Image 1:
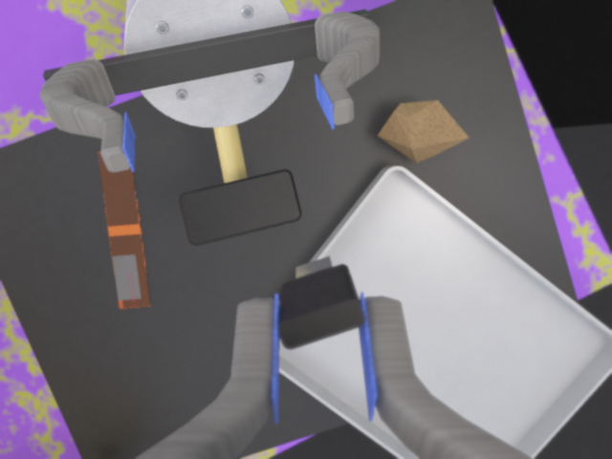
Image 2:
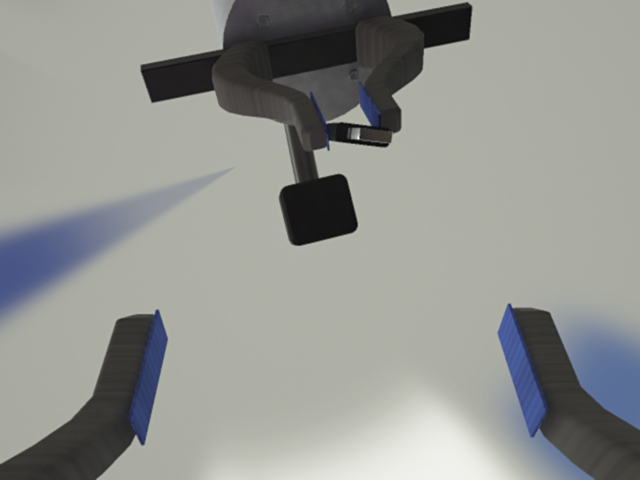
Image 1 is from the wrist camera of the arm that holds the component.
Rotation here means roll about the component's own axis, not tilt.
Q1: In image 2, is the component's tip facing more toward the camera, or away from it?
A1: toward
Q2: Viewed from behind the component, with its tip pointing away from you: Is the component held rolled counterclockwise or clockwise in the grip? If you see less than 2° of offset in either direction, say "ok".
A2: counterclockwise
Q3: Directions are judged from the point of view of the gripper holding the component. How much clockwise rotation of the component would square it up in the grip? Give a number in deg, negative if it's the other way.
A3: 18
